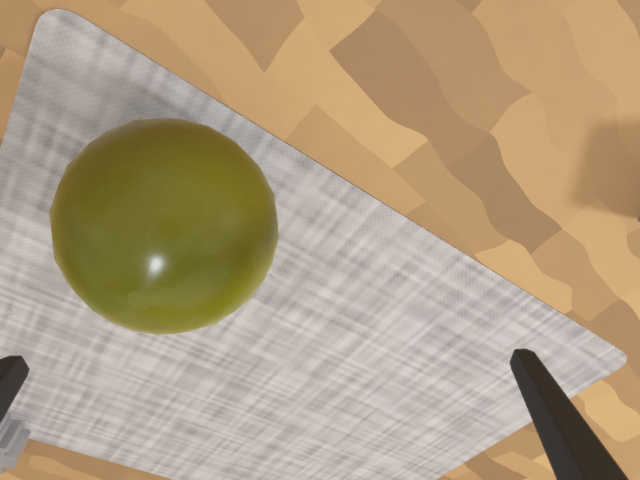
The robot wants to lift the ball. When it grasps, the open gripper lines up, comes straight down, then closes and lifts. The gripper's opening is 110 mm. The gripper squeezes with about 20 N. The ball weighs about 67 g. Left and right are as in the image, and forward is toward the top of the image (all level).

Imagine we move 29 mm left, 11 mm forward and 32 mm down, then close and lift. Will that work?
Yes
